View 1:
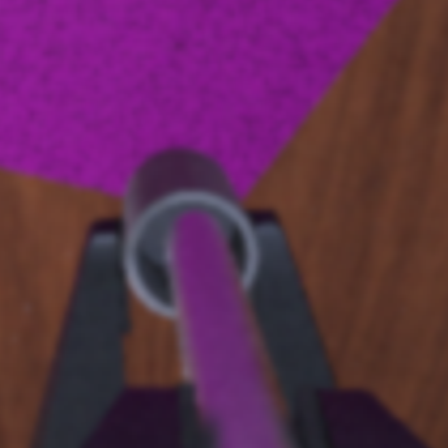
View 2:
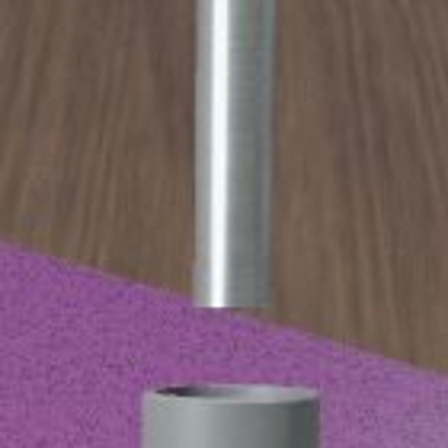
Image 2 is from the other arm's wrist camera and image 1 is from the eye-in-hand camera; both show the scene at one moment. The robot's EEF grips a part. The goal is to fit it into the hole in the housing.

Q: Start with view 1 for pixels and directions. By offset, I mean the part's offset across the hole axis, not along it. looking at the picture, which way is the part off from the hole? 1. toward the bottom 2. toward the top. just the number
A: 2
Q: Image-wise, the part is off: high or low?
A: High
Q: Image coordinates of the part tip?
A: (195, 241)
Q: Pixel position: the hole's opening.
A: (191, 256)
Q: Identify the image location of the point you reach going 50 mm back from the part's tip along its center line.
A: (217, 328)
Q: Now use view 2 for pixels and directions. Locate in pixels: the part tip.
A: (232, 307)
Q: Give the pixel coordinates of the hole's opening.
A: (231, 391)
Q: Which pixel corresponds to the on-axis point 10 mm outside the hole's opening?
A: (232, 304)
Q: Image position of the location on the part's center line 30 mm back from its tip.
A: (236, 38)
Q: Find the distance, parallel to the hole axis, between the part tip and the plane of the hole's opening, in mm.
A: 9.6 mm
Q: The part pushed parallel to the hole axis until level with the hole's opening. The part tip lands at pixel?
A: (231, 388)
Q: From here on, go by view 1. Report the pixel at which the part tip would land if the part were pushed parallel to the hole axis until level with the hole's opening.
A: (192, 229)
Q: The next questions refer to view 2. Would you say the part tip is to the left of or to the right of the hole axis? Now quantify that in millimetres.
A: 0.0 mm
